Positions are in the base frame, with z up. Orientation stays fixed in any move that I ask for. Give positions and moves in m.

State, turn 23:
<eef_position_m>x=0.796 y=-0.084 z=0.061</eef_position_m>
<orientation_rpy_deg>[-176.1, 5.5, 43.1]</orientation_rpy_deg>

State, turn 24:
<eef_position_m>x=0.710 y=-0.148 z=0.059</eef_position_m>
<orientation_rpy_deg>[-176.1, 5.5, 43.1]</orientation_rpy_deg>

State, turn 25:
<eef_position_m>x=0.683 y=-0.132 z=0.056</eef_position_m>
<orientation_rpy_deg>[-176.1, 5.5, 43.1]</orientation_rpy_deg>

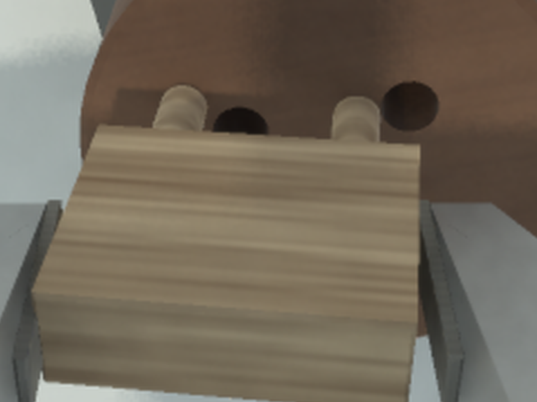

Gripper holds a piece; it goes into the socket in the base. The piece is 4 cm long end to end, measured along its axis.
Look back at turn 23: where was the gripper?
x=0.796 y=-0.084 z=0.061
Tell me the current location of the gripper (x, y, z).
x=0.683 y=-0.132 z=0.056
